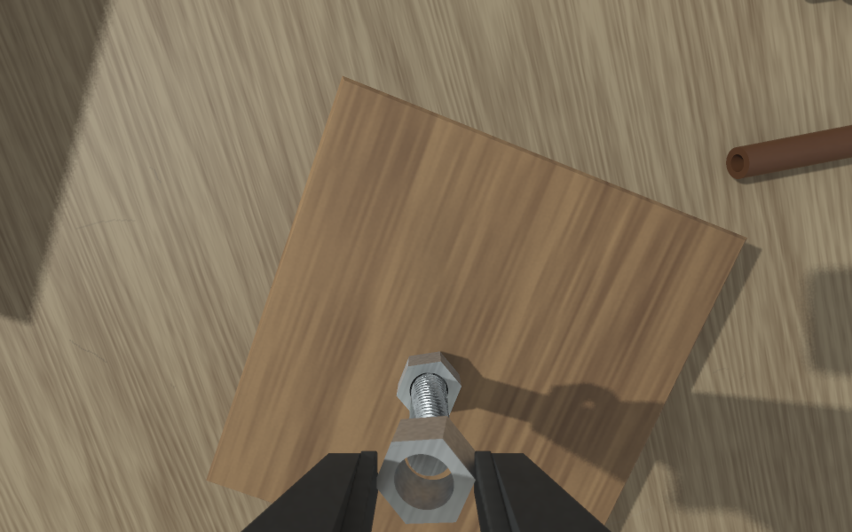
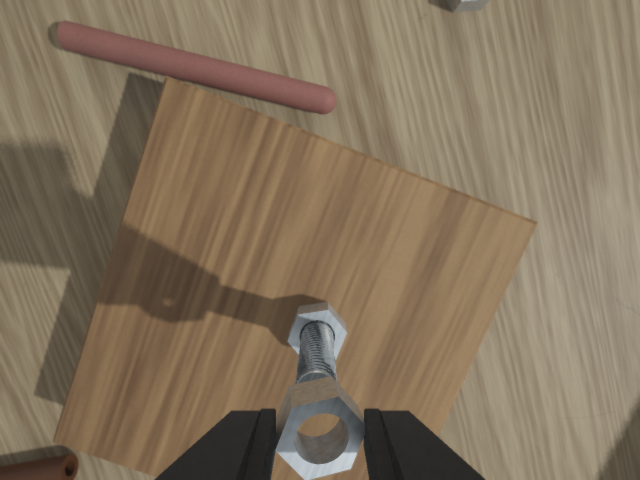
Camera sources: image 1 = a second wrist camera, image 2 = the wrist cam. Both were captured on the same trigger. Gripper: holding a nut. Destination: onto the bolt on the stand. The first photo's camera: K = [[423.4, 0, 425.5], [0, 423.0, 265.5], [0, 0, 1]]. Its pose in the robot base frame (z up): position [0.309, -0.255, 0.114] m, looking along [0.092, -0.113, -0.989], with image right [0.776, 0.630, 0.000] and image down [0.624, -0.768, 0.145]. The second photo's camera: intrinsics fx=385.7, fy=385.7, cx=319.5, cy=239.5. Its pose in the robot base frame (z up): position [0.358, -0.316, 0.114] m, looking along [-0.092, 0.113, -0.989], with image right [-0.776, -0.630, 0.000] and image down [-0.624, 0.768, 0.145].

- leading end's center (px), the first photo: (430, 454)
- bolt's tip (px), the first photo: (429, 455)
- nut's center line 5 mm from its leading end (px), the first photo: (425, 474)
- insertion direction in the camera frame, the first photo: [0.00, -0.15, 0.99]
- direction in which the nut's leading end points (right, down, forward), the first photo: [0.15, -0.14, 0.98]
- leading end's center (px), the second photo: (315, 413)
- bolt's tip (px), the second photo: (316, 391)
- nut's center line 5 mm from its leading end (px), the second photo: (320, 431)
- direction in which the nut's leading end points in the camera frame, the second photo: [-0.15, -0.14, 0.98]
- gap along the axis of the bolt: 3.3 mm
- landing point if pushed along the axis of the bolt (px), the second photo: (316, 403)
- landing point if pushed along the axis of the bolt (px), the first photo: (430, 442)
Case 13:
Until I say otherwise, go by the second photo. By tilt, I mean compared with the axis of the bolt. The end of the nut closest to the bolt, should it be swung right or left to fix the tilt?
It should be swung right.
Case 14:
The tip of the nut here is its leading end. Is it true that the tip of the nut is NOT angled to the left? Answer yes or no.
no
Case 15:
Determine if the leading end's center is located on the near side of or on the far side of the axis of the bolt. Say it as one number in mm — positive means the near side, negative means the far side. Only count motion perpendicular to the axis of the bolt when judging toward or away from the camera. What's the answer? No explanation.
-2.3
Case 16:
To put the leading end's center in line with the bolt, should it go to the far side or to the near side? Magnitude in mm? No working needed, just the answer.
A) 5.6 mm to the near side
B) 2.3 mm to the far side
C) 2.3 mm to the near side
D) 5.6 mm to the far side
C
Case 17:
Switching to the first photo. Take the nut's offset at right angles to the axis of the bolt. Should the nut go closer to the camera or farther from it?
Farther
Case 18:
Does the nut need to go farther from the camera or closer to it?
Farther from the camera, by 2.3 mm.
